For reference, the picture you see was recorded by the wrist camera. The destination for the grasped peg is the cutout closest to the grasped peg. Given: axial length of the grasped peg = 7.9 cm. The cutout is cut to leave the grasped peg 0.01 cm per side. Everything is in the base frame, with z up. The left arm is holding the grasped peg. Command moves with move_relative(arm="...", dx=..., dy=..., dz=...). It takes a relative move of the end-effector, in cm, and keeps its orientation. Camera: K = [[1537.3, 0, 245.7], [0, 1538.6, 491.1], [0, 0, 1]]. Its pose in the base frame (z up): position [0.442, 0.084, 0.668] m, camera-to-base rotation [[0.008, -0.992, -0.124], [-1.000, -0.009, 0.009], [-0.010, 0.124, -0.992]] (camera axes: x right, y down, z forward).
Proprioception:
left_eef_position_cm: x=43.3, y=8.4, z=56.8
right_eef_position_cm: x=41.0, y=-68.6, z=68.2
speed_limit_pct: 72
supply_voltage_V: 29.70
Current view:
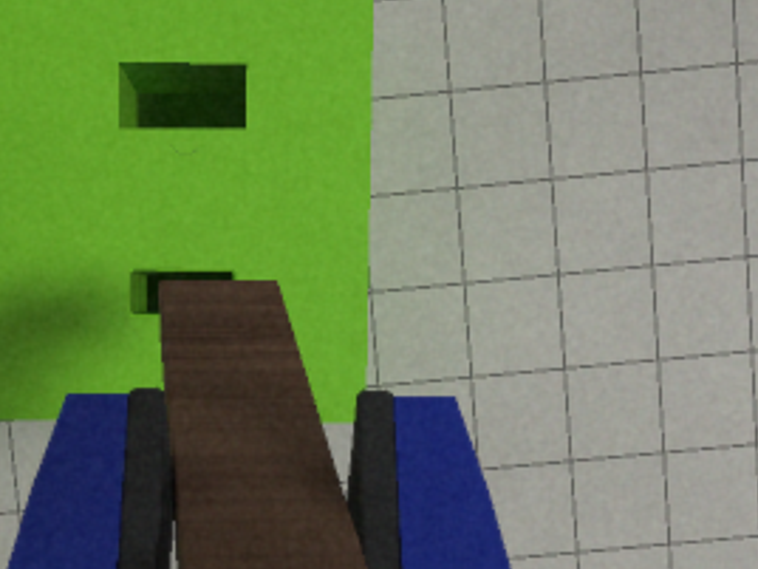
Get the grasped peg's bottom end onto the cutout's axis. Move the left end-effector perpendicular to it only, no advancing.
move_relative(arm="left", dx=0.1, dy=0.4, dz=0.0)

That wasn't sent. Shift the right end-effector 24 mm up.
move_relative(arm="right", dx=0.0, dy=0.0, dz=2.4)
